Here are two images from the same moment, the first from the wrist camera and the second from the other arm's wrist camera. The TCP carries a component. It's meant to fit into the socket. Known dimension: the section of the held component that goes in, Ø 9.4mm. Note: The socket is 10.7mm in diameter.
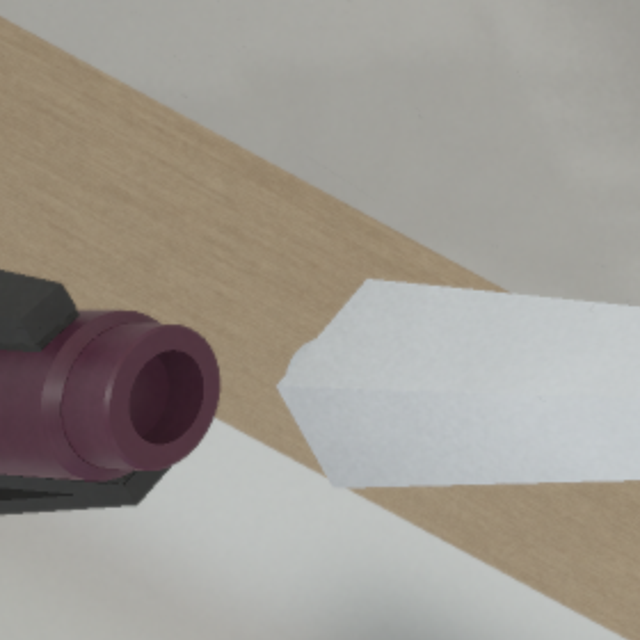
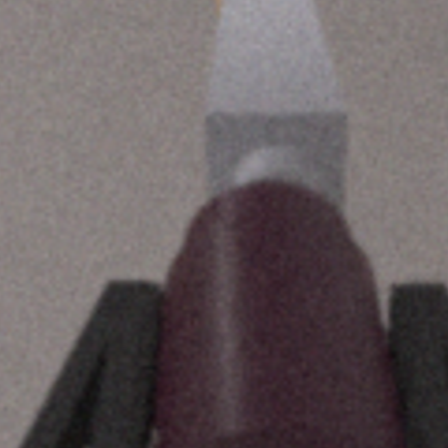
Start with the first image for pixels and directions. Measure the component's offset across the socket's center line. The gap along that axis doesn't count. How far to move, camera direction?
5 mm toward the camera.
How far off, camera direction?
5 mm too far from the camera.
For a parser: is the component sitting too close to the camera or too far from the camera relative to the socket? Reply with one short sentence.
It is too far from the camera.
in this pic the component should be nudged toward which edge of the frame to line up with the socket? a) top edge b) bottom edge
b
